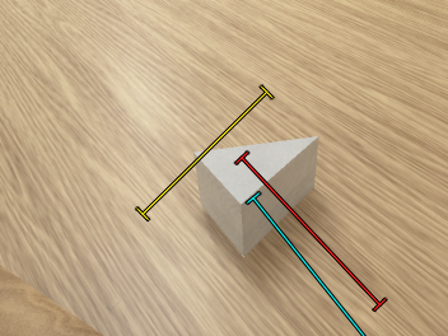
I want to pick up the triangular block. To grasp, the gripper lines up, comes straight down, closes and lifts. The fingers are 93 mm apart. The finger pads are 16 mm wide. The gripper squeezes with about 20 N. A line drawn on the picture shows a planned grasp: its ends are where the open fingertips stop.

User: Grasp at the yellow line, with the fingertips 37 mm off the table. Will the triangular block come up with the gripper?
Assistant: No.
